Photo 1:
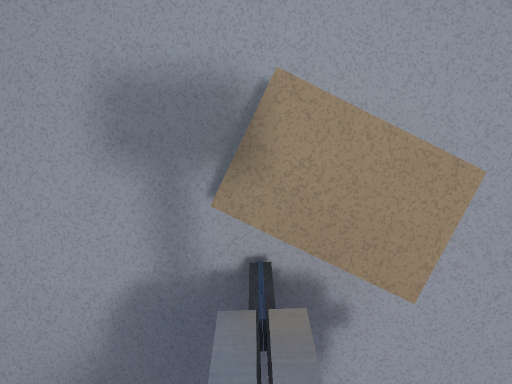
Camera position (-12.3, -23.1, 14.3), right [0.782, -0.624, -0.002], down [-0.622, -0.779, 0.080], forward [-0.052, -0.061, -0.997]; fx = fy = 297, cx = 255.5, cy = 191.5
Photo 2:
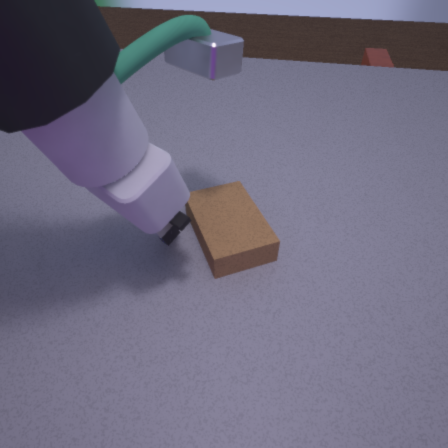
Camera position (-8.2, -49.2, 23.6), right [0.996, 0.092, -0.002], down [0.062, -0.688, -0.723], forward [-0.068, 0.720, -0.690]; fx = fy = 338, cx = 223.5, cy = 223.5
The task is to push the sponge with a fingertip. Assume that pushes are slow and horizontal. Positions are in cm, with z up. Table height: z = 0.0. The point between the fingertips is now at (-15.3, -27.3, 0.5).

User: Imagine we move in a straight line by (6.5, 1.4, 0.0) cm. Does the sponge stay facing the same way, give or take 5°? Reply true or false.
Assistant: true
